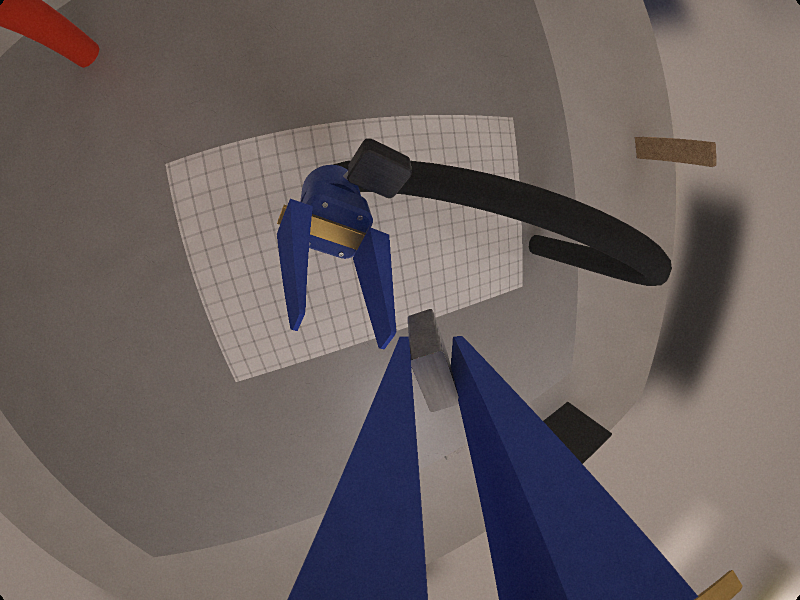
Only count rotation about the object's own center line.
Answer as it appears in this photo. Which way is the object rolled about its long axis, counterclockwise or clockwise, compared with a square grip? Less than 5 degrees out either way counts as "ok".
Counterclockwise

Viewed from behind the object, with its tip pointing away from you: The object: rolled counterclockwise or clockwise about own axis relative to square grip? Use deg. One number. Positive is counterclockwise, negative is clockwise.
20
